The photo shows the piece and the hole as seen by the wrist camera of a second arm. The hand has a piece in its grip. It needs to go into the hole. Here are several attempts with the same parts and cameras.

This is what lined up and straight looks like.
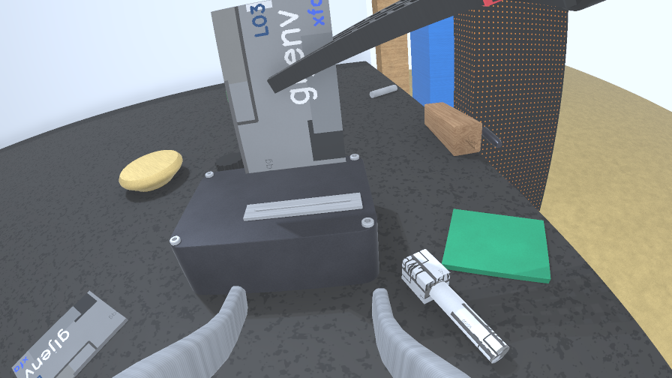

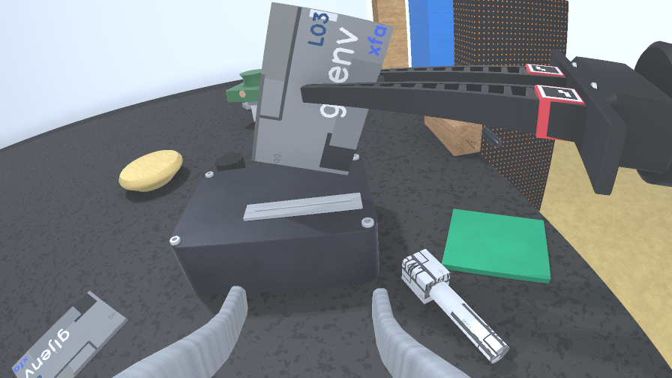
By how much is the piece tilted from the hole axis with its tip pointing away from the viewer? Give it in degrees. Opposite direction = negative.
13
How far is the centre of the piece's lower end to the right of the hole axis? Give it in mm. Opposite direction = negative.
2.7
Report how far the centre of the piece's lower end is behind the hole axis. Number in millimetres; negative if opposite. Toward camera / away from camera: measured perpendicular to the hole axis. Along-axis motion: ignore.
6.8
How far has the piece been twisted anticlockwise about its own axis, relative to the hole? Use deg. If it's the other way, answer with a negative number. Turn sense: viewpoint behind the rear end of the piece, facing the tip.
0
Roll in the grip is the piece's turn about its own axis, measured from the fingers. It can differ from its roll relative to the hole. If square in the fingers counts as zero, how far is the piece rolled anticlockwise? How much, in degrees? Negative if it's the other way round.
26
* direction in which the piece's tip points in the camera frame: [-0.22, 0.74, 0.64]

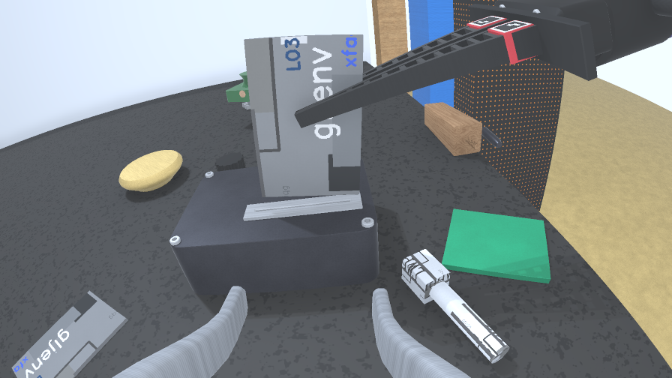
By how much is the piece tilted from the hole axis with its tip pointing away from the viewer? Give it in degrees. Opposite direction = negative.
2
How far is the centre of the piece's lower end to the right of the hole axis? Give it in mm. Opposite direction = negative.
5.6
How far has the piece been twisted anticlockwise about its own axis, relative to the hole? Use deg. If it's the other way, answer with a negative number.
0
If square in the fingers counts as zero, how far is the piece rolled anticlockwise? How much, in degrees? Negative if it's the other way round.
0
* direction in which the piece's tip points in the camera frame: [0.01, 0.84, 0.54]

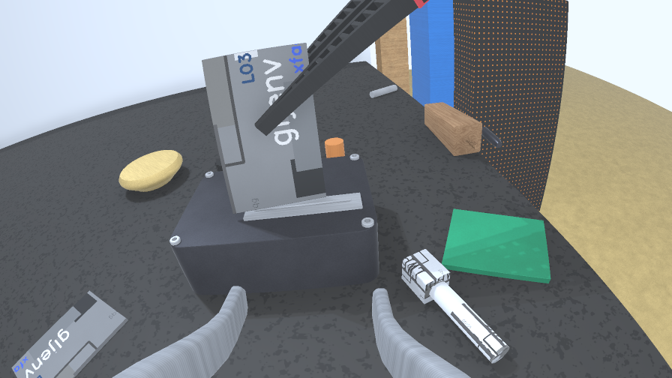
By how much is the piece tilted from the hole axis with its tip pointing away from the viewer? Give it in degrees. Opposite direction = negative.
-9
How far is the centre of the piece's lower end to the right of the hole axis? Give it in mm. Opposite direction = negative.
-12.4
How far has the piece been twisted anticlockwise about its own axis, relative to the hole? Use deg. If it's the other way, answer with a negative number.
10
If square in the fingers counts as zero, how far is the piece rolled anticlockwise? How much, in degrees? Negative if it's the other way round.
-12
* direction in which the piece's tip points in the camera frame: [0.11, 0.92, 0.38]

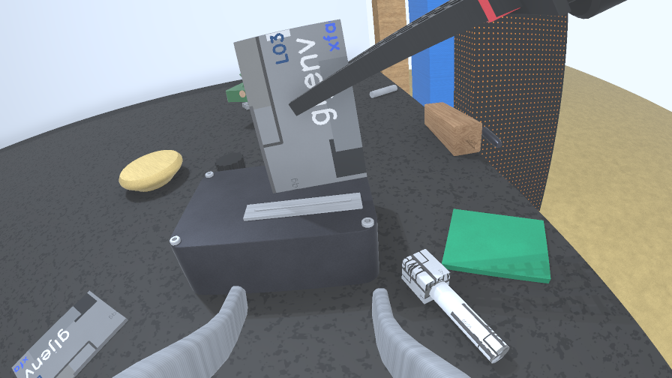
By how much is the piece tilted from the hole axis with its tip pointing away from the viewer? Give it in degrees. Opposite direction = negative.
-5
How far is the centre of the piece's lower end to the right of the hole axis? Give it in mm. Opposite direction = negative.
11.6
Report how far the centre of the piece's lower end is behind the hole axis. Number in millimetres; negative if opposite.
4.0
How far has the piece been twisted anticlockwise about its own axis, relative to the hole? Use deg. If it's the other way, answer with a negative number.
0
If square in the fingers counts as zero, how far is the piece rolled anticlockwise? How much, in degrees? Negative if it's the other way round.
8
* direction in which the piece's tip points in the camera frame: [0.18, 0.88, 0.45]

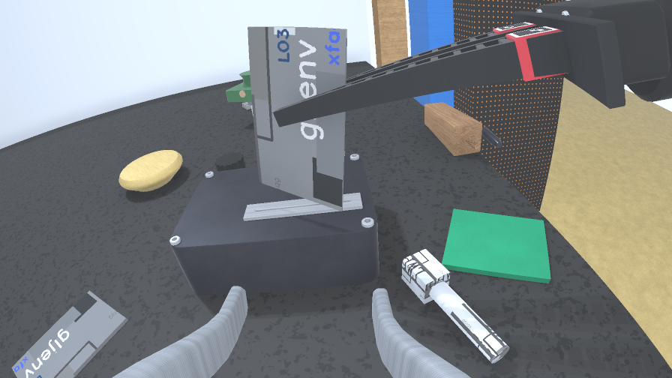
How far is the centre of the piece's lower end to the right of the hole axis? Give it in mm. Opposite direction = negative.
-1.2
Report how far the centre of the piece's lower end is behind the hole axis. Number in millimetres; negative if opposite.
-7.2
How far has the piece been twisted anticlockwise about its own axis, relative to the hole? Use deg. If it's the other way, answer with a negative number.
-33
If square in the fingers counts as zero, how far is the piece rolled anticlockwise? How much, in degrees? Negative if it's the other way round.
-15
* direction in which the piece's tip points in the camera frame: [-0.01, 0.86, 0.51]

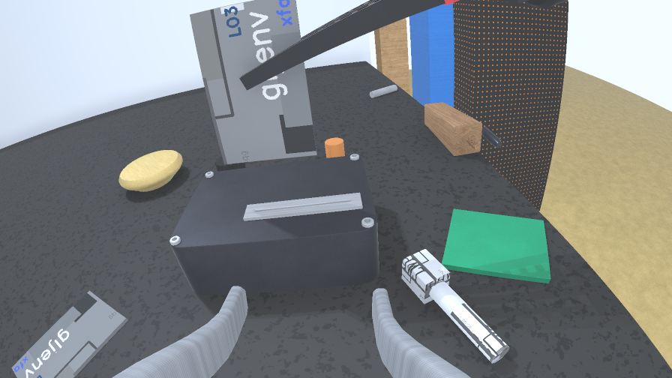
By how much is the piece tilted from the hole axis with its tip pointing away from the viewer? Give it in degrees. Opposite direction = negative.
0
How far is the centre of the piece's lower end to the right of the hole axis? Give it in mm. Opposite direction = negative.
-12.9
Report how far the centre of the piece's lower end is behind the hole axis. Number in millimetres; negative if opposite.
13.1
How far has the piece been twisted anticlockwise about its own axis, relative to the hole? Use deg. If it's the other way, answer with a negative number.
-3
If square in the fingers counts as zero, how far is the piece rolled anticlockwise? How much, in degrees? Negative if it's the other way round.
-3
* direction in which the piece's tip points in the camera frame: [0.10, 0.85, 0.52]

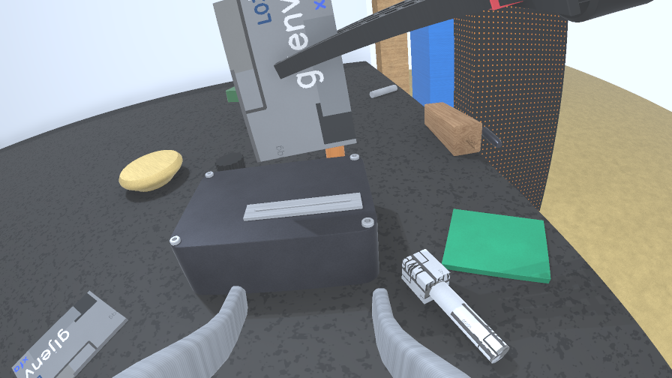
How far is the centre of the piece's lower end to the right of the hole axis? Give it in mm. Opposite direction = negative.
7.2
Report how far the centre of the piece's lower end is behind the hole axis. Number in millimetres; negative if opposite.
3.0
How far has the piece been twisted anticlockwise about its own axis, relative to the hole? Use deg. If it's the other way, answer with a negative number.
1
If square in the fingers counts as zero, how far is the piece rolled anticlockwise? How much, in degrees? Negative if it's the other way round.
1
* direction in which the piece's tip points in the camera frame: [0.18, 0.84, 0.51]
